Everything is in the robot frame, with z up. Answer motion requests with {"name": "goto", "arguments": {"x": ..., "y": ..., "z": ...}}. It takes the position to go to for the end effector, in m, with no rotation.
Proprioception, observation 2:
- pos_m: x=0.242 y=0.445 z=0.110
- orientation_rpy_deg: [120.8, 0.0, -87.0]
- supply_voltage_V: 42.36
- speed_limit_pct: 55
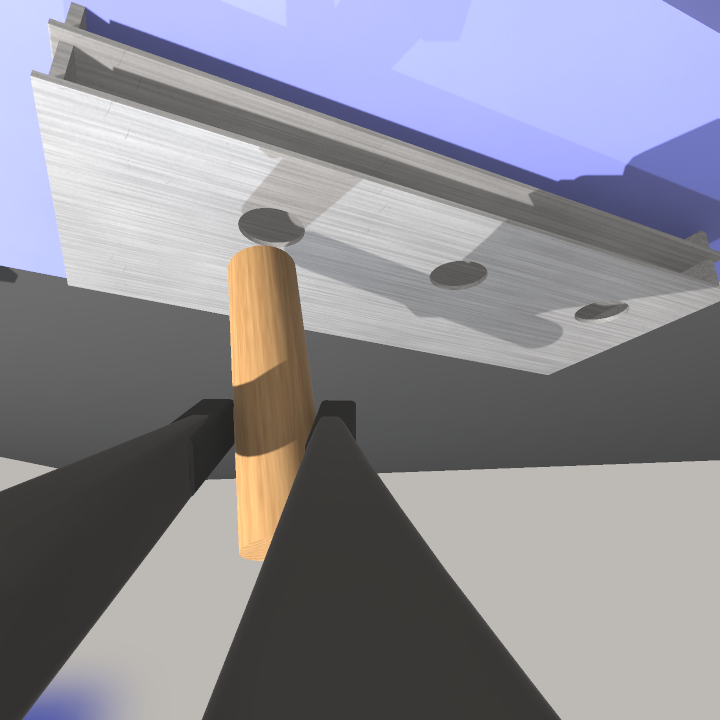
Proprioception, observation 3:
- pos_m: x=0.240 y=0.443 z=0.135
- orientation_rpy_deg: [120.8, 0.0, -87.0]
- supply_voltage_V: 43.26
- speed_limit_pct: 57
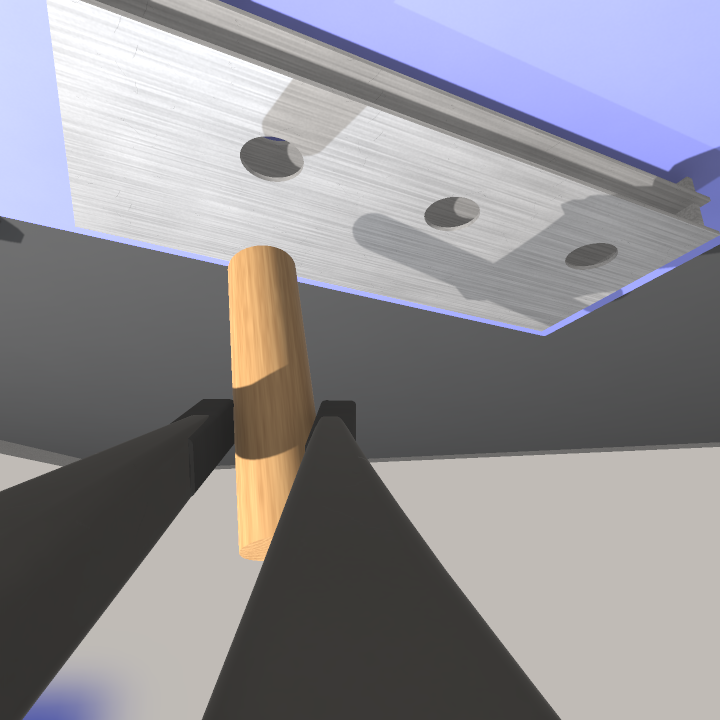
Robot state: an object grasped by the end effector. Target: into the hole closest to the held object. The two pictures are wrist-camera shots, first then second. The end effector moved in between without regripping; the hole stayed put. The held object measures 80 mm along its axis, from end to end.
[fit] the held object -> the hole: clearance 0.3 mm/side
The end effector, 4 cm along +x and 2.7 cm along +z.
{"name": "goto", "arguments": {"x": 0.280, "y": 0.443, "z": 0.162}}

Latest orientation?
[120.8, 0.0, -87.0]

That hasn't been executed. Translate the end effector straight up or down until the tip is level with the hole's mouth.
{"name": "goto", "arguments": {"x": 0.240, "y": 0.443, "z": 0.095}}
